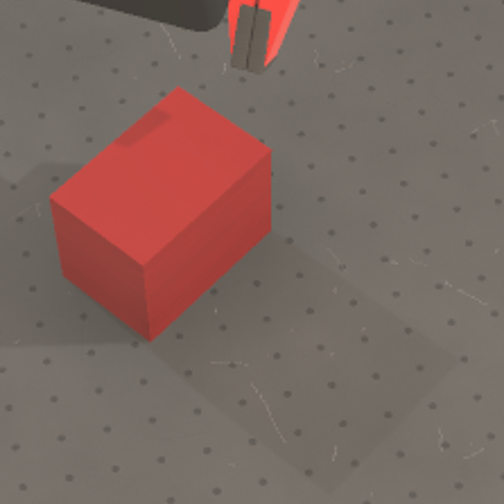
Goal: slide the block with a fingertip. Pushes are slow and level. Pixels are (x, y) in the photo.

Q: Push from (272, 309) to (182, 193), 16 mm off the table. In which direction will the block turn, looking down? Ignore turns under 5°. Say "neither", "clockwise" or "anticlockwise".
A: anticlockwise
